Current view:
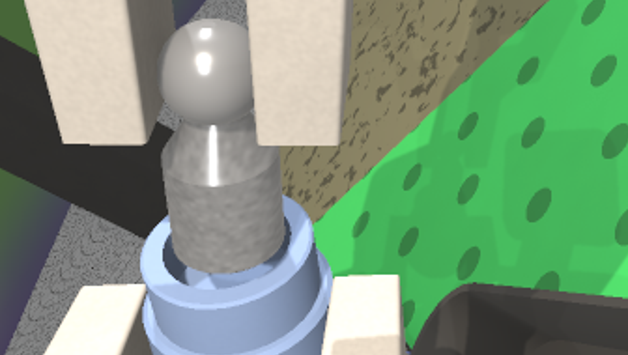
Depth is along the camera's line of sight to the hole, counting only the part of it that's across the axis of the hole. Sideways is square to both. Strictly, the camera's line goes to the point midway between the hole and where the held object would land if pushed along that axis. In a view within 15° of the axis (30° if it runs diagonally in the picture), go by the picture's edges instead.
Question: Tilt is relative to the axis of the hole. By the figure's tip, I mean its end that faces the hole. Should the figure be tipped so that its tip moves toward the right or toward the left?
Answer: Its tip should move toward the right.
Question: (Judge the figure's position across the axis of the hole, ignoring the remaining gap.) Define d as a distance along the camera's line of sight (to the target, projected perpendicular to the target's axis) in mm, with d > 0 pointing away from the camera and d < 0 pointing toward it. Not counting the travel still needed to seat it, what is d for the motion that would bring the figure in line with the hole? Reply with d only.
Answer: 2.9
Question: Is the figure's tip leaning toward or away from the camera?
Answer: It's leaning toward the camera.
